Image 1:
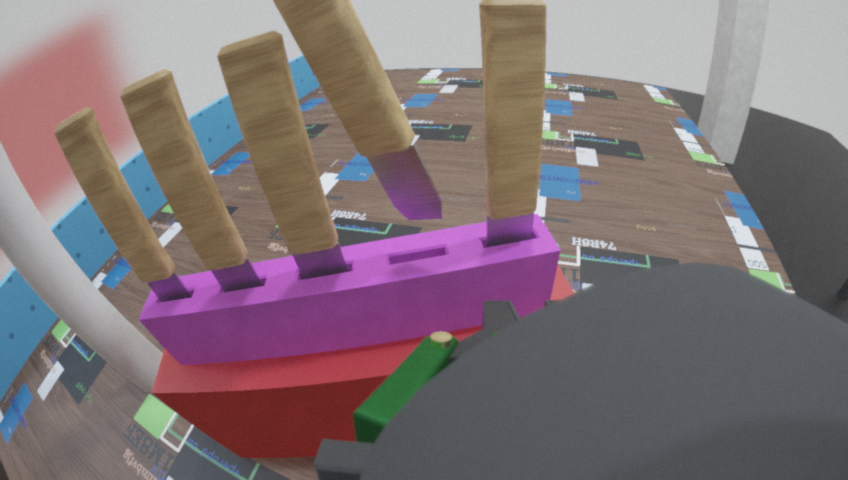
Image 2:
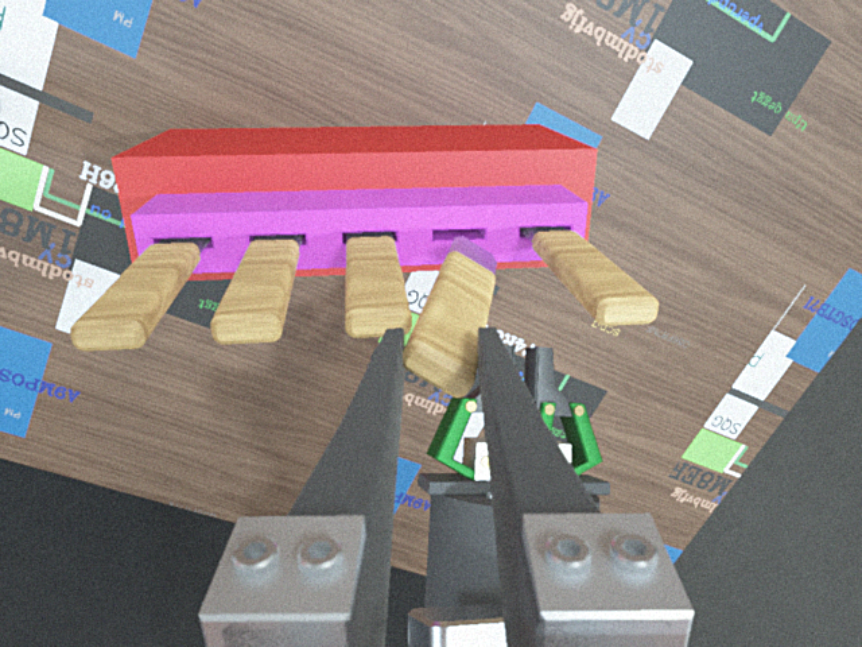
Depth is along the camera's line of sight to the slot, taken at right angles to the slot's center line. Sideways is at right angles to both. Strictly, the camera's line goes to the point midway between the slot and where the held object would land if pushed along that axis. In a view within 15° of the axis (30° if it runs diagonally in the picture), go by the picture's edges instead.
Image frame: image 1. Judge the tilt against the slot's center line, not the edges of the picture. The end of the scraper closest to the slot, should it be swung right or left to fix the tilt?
It should be swung left.
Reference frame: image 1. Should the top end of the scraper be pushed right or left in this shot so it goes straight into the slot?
Right.
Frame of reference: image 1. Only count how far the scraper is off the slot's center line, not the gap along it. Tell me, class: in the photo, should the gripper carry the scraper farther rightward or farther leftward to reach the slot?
It should carry it farther leftward.
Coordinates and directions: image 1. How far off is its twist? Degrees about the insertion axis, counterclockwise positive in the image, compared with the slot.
-30
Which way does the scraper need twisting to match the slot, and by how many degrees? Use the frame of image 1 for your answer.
Counterclockwise, 30°
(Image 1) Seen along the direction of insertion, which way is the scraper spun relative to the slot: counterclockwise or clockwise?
It's spun clockwise.
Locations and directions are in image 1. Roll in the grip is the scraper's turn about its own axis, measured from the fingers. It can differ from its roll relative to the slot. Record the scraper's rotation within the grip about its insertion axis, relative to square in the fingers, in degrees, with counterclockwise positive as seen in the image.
-31°
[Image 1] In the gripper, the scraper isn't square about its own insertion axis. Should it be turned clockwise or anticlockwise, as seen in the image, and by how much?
anticlockwise, 31°
